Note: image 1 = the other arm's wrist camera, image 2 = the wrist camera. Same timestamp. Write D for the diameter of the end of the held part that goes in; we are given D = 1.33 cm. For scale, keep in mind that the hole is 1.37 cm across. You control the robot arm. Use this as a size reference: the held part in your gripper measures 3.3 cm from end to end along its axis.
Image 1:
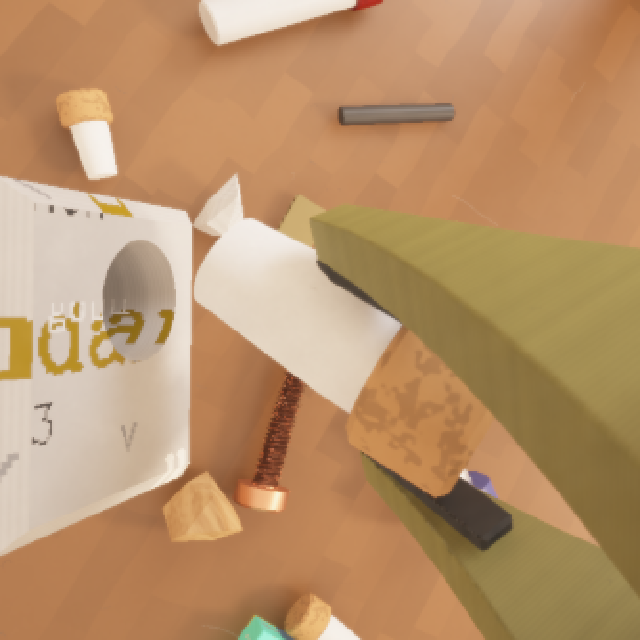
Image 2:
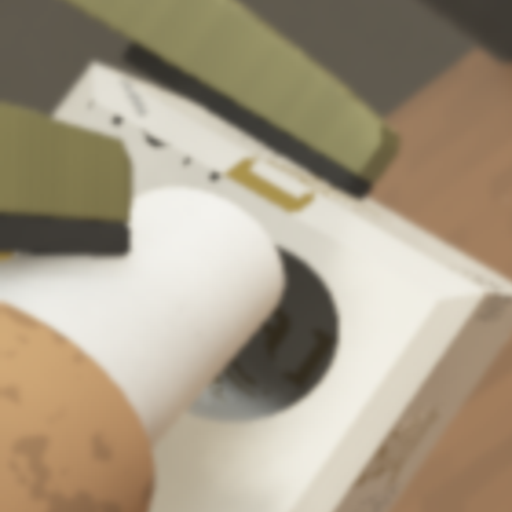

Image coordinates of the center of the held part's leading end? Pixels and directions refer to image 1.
(227, 260)
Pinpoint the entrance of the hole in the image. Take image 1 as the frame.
(142, 300)
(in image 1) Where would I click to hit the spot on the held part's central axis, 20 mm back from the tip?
(383, 357)
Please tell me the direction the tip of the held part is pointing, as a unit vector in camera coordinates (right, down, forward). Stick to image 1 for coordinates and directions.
[-0.86, -0.51, 0.07]
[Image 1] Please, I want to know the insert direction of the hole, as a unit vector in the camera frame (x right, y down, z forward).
[-0.99, 0.00, 0.13]
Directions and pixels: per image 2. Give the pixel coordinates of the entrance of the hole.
(236, 329)
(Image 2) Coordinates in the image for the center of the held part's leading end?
(199, 261)
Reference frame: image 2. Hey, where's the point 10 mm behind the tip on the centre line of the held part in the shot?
(107, 331)
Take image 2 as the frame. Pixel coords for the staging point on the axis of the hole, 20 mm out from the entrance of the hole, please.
(130, 332)
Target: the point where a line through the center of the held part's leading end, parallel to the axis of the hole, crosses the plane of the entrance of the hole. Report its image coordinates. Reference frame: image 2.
(250, 267)
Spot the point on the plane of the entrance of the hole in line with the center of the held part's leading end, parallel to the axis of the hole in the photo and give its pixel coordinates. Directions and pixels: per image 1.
(133, 260)
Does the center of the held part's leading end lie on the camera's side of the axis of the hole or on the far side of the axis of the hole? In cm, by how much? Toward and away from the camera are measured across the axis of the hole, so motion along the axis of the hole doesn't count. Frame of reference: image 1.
0.2 cm to the camera's side
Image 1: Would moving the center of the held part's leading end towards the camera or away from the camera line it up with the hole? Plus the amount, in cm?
0.2 cm away
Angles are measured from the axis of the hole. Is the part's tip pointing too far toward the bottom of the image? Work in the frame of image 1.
No
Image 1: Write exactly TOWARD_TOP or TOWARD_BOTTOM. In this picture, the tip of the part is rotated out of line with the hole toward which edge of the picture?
TOWARD_TOP
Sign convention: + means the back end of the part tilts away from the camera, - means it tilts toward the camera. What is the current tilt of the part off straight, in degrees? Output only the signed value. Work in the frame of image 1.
+3
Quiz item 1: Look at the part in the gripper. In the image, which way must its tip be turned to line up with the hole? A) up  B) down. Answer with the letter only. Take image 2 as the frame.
B
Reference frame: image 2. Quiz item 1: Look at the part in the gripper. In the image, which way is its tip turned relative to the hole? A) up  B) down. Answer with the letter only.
A
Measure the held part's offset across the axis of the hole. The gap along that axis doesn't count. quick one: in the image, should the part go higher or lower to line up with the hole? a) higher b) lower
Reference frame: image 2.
b
